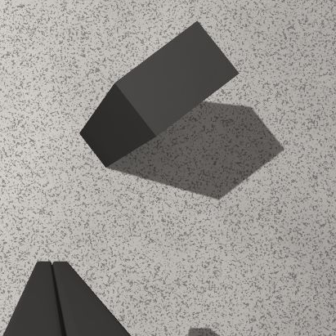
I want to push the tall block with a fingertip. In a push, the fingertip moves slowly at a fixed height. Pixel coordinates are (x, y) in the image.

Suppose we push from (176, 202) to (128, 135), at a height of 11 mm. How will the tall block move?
It slides along with almost no turn.
